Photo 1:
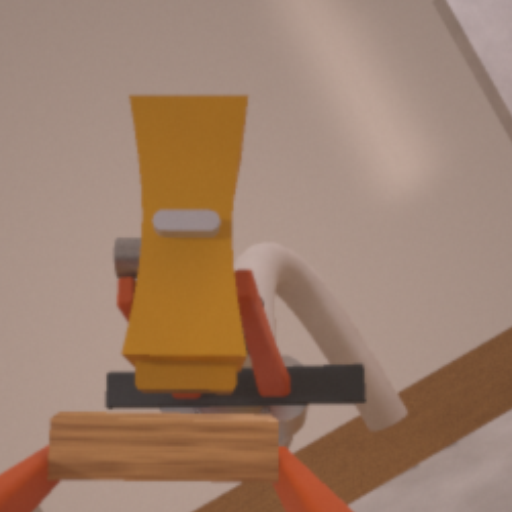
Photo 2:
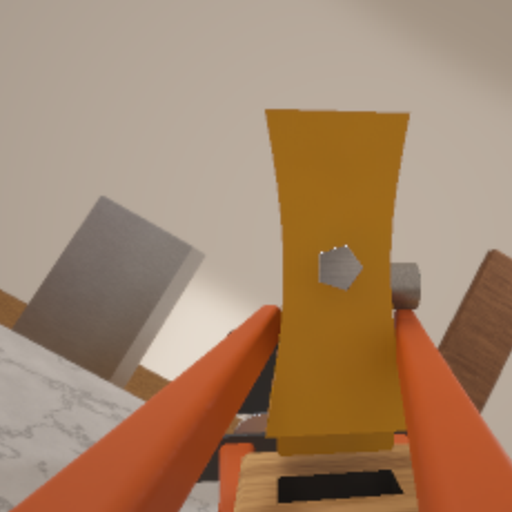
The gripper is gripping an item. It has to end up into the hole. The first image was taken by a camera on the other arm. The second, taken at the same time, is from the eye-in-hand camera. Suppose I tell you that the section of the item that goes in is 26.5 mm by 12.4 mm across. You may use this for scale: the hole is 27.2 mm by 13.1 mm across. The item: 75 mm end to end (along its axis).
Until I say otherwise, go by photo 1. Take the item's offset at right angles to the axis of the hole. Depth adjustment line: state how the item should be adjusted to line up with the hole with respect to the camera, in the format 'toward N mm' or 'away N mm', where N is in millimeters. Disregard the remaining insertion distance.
away 7 mm
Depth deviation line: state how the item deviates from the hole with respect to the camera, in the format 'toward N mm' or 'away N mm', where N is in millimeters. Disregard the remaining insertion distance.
toward 7 mm
